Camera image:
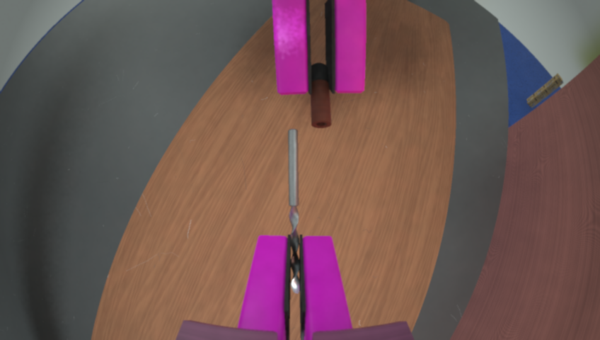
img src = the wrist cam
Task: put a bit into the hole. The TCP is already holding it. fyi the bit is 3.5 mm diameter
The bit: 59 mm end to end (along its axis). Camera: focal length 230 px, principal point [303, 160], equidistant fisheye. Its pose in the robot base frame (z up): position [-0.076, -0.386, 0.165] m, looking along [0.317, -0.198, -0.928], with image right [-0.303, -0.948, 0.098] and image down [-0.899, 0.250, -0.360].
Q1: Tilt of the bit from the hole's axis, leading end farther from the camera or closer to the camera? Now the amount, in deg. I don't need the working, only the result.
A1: 7.0 deg closer
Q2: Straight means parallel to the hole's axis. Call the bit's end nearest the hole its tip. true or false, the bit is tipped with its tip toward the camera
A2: true
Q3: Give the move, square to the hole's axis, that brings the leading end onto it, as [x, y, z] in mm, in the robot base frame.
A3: [-3.2, -8.8, 4.7]
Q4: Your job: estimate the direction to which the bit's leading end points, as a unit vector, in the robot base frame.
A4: [0.93, -0.25, 0.27]
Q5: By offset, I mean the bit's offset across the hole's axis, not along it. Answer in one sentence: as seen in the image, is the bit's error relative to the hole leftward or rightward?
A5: Its error is leftward.
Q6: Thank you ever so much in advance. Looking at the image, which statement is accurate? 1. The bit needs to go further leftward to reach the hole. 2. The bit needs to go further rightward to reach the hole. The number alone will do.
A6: 2
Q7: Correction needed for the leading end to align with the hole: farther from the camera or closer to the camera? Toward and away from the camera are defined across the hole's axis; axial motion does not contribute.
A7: closer
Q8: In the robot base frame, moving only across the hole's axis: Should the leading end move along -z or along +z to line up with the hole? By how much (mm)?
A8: 4.7 mm +z
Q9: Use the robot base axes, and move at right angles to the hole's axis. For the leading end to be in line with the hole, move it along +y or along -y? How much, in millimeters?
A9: 8.8 mm -y
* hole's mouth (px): [321, 124]
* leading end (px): [293, 129]
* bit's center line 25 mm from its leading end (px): [293, 201]
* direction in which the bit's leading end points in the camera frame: [-0.01, -1.00, 0.10]
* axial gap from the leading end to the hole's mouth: 0.3 mm
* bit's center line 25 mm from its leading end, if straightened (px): [293, 201]
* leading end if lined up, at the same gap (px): [321, 125]
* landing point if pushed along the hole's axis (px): [292, 128]
